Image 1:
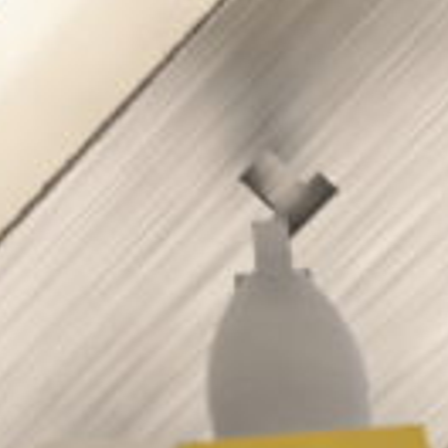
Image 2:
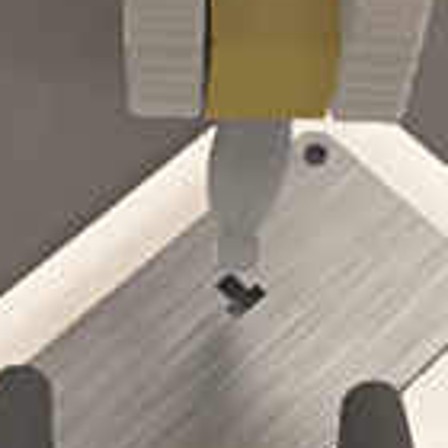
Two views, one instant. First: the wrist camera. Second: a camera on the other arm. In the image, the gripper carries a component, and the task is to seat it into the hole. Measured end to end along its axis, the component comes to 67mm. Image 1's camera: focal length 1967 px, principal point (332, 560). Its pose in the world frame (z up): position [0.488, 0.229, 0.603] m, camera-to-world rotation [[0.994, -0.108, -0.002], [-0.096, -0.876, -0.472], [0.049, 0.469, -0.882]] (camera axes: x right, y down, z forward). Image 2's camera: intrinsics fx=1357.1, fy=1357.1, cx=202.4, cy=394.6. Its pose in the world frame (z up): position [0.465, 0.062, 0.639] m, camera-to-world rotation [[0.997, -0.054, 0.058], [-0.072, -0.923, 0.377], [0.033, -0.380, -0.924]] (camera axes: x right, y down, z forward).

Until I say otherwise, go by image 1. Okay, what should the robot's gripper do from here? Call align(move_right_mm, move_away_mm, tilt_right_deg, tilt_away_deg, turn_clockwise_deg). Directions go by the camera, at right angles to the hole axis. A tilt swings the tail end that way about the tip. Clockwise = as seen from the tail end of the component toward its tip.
align(1.5, -0.6, -1, -1, -42)

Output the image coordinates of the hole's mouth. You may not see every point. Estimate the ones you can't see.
(282, 191)

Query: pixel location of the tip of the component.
(271, 255)

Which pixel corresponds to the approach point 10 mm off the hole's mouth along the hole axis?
(285, 225)

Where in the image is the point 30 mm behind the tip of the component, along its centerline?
(288, 395)

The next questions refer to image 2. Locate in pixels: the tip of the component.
(233, 252)

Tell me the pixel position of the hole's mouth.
(236, 292)

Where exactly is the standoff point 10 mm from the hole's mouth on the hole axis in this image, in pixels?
(240, 266)

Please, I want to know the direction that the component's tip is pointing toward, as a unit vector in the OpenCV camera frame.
[-0.05, 0.36, 0.93]

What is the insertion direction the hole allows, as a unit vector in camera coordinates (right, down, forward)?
[-0.03, 0.38, 0.92]

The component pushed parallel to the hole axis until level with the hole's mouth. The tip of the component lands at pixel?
(228, 295)

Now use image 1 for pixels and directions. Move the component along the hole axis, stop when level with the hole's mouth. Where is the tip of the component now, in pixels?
(267, 199)
